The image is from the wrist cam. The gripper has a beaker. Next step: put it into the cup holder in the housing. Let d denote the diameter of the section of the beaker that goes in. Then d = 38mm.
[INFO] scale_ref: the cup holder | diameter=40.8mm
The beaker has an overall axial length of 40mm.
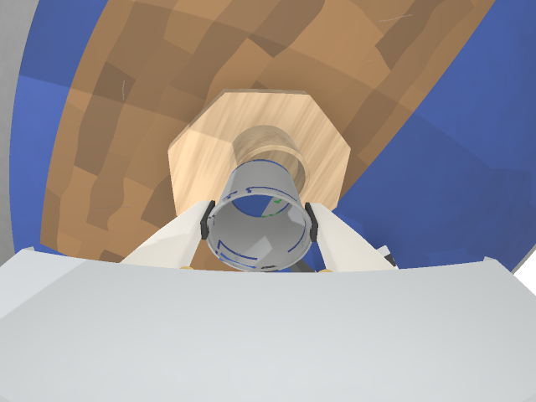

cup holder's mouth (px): (271, 182)
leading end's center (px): (260, 189)
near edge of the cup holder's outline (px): (262, 152)
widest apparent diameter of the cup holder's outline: 70 px
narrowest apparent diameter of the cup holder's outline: 58 px
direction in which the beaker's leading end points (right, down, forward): [0.00, -0.58, 0.82]
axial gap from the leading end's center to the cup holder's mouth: 4.1 mm
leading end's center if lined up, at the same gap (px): (272, 185)
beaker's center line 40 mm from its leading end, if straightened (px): (274, 237)
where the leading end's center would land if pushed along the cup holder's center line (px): (259, 185)
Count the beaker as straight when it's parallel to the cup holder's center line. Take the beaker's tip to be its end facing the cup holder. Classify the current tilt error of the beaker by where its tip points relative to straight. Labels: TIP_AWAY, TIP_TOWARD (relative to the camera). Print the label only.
TIP_AWAY
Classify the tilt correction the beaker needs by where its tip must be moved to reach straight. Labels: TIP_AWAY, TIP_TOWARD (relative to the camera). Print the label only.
TIP_TOWARD
